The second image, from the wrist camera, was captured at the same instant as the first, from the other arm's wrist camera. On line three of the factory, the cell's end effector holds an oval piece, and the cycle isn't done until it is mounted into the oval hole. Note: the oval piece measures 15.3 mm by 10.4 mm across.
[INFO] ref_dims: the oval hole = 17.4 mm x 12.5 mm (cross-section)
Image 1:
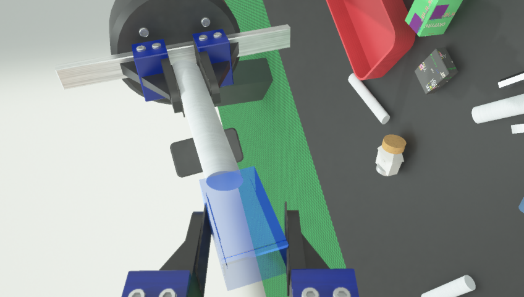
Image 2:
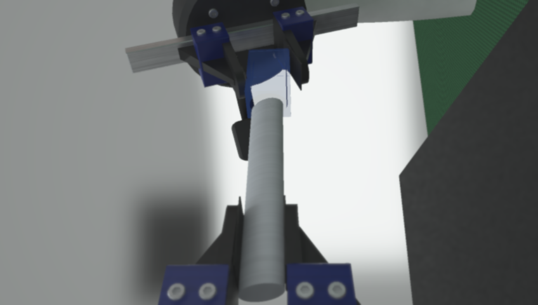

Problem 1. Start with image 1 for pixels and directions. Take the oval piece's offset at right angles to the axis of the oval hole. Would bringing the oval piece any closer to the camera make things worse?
No
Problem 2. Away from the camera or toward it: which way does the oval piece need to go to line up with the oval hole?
toward
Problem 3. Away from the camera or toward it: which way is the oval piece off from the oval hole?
away
